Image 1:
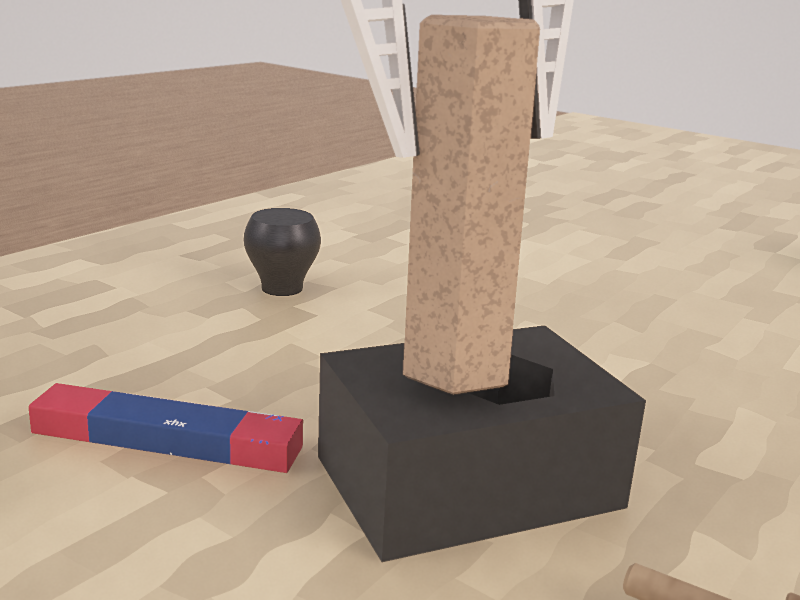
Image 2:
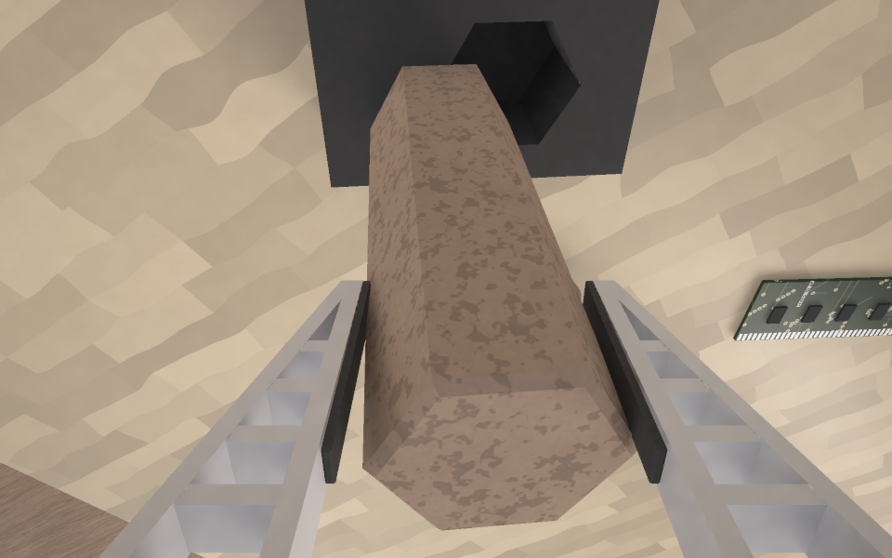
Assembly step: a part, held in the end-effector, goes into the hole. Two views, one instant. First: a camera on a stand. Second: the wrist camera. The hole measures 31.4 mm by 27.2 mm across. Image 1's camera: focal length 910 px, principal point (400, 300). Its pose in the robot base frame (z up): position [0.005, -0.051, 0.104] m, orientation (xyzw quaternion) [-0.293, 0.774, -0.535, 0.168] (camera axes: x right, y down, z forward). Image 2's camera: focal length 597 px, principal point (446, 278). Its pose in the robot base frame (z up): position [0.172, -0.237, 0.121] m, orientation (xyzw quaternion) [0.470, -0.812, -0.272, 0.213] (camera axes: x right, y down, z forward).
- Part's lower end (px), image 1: (456, 371)
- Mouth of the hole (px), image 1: (500, 376)
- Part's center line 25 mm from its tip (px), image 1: (463, 274)
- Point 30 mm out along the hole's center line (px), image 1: (512, 267)
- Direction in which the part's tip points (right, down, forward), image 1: [-0.04, 0.94, 0.35]
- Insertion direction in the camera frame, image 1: [-0.05, 0.93, 0.37]
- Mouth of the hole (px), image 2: (509, 88)
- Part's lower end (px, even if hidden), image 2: (439, 123)
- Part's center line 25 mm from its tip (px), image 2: (451, 182)
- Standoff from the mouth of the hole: 6 mm
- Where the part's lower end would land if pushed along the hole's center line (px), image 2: (437, 111)
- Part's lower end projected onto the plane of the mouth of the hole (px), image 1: (455, 392)
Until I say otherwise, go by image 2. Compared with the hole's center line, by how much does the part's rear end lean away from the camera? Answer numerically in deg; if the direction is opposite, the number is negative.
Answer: -1
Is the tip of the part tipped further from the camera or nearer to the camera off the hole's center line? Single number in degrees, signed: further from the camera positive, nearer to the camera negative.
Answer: 1
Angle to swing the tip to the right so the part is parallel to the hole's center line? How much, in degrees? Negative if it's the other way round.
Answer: 0
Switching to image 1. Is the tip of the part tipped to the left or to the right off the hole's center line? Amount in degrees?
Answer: 1° right
